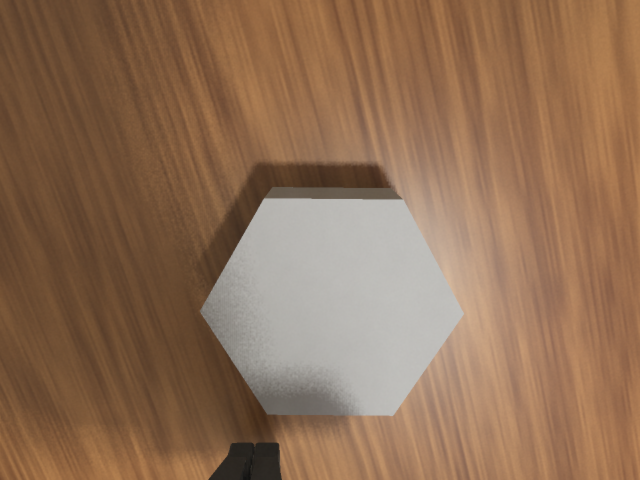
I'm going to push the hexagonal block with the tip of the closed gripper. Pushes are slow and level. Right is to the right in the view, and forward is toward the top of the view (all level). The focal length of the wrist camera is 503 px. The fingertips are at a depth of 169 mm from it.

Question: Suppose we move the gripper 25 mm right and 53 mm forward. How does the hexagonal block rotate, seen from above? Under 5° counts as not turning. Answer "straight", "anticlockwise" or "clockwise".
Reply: straight

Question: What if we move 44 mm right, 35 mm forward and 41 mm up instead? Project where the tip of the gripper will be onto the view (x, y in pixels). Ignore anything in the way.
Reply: (411, 442)
